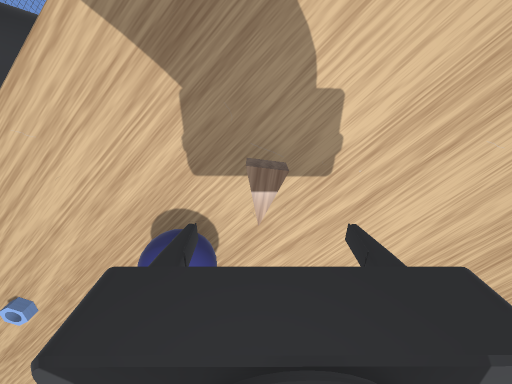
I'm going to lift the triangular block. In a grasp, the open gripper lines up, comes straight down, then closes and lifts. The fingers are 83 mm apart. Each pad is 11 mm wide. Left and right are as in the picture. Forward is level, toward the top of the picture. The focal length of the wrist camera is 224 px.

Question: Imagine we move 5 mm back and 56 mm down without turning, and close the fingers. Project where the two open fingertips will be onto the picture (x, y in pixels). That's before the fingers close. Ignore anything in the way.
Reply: (214, 195) and (319, 196)

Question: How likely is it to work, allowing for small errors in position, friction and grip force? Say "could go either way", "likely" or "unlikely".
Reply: could go either way

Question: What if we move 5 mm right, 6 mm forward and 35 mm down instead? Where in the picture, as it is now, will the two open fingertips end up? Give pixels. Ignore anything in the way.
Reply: (215, 194) and (335, 194)

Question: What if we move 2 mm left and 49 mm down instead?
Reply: (210, 193) and (319, 194)

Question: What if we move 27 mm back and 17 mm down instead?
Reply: (207, 250) and (330, 250)

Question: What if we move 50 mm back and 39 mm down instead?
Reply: (215, 254) and (317, 254)

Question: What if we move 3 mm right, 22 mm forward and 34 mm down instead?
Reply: (210, 172) and (337, 173)

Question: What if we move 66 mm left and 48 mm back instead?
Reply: (103, 294) and (232, 294)
